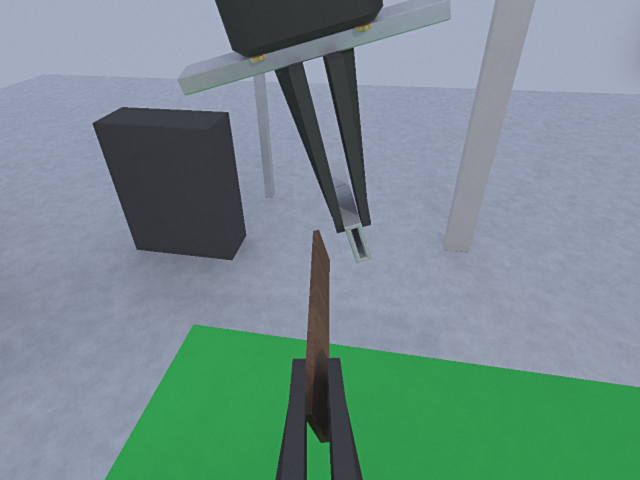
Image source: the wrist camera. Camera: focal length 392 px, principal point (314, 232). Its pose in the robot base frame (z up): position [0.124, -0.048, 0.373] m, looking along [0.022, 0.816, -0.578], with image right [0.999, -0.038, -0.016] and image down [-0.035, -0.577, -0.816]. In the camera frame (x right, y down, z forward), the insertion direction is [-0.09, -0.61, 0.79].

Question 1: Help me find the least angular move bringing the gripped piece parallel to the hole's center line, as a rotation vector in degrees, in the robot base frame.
[-1, 0, 7]

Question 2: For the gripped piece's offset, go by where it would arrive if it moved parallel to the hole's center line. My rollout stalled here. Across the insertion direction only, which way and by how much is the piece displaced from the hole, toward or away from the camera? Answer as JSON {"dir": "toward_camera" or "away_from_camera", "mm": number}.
{"dir": "toward_camera", "mm": 5.6}

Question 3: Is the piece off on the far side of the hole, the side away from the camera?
No

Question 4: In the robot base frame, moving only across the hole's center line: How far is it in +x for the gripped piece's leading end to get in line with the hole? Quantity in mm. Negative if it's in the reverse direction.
+16.2

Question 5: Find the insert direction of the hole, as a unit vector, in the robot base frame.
[-0.05, 1.00, 0.05]

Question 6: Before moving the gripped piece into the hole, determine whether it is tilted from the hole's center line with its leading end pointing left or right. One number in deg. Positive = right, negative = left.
+7

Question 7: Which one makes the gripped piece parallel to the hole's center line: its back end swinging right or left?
right

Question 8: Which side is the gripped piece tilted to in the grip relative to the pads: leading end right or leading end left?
right

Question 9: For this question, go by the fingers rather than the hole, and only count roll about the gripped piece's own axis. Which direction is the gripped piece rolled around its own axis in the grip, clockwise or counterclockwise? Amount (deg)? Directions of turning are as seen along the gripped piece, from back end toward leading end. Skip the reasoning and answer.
counterclockwise, 15 deg

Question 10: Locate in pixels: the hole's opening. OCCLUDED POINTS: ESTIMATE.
(358, 244)

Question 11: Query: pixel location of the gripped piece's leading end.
(321, 245)

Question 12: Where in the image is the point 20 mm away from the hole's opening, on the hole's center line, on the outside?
(368, 277)

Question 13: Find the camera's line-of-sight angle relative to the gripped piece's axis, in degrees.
41 deg

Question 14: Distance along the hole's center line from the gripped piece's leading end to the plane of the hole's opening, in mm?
1.7 mm

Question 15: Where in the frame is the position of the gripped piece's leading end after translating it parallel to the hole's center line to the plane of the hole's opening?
(321, 242)

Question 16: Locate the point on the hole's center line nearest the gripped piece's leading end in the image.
(359, 247)

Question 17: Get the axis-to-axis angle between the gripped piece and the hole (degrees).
7 deg
